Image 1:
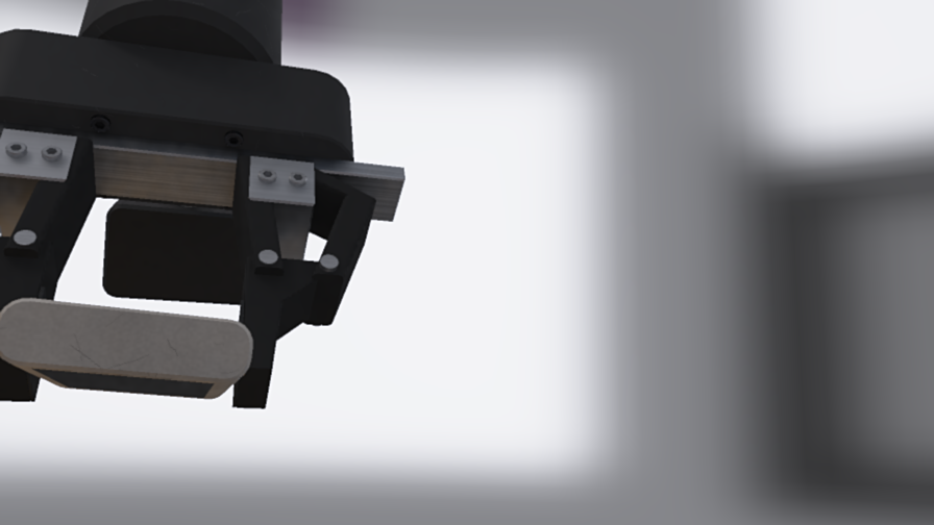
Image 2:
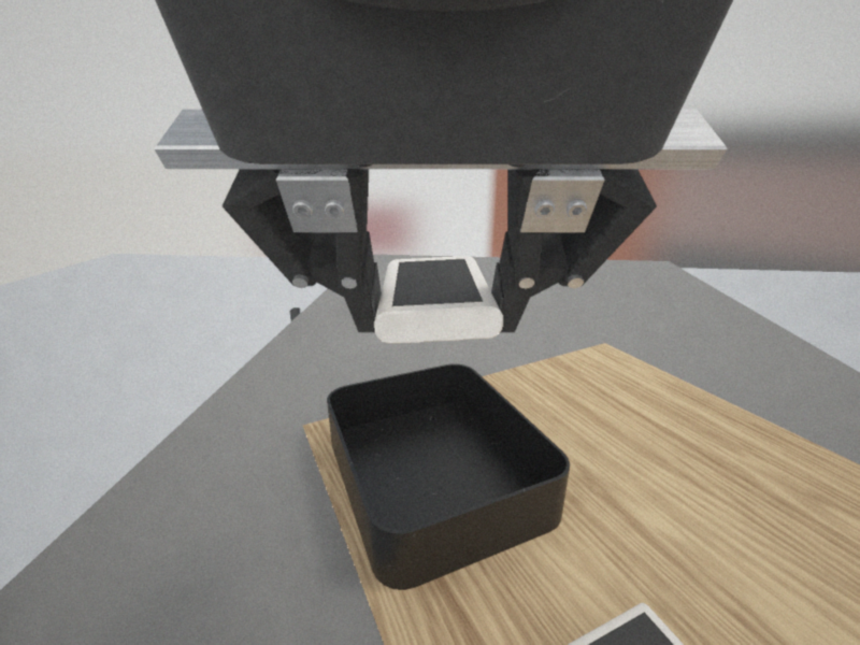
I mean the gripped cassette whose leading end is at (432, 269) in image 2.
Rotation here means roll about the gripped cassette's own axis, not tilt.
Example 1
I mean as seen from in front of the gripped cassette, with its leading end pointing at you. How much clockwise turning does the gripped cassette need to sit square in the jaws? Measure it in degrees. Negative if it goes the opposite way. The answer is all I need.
-3
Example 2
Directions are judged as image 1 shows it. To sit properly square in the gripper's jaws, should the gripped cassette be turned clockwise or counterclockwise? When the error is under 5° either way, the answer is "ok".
ok
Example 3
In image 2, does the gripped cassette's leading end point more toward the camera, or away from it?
away
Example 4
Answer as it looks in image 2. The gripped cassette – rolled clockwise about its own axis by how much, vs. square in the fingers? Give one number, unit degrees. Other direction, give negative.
-3
